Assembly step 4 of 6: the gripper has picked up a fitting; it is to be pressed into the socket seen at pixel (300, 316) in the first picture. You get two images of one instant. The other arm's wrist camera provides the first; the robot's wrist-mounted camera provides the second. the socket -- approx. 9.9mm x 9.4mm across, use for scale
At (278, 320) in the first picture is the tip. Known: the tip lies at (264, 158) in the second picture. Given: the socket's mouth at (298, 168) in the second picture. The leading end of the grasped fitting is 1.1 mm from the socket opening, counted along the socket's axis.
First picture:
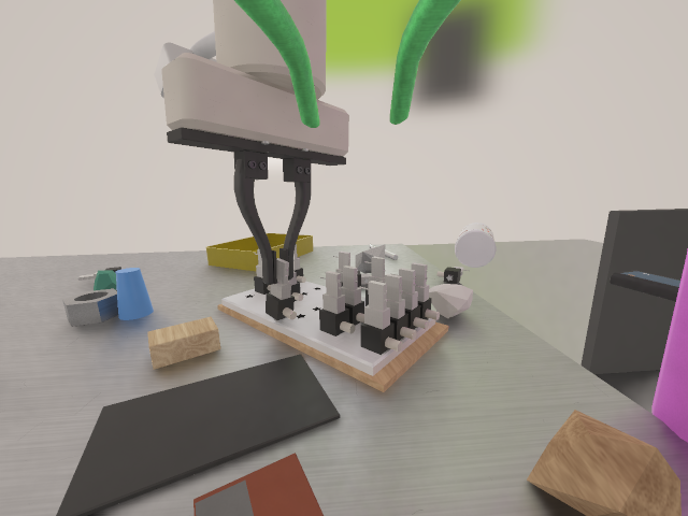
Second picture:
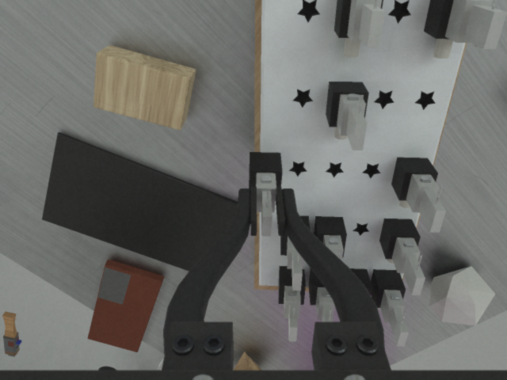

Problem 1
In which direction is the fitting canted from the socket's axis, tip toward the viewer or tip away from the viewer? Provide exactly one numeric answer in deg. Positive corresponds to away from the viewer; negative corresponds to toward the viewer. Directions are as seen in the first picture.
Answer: 4
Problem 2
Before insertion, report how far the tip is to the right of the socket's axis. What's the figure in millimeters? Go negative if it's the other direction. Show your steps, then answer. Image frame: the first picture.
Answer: Tip at (278, 320), socket at (300, 316)
Gap along the axis ≈ 1.1 mm
Pushed straight in, it lands at (279, 321)
Its miss has a component of 22.1 px to the left
Scale that way ≈ 1.25 px/mm
Offset = 22.1 / 1.25 = 17.7 mm
Answer: -17.7
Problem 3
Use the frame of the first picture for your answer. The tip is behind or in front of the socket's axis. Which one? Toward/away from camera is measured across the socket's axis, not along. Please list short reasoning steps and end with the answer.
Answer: The first picture: tip at (278, 320), socket at (300, 316)
The second picture: tip at (264, 158), socket at (298, 168)
Let g be the gap along the axis, d the offset away from the first picture's camera, and s the offset to the right in the first picture
s ≈ -17.7 mm
In the first picture it looks -1.9 mm out along the axis: 0.91 g + 0.41 d + 0.02 s = -1.9
In the second picture it looks -6.5 mm out along the axis: 0.48 g - 0.62 d + 0.63 s = -6.5
Solving: g = 1.2 mm, d = -6.5 mm
Answer: In front
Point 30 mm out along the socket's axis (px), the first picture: (298, 281)
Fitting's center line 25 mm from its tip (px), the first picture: (280, 291)
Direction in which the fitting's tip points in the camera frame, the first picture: [-0.11, 0.96, 0.27]
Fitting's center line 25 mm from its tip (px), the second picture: (265, 189)
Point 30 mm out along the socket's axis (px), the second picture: (300, 199)
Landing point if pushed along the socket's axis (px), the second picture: (264, 157)
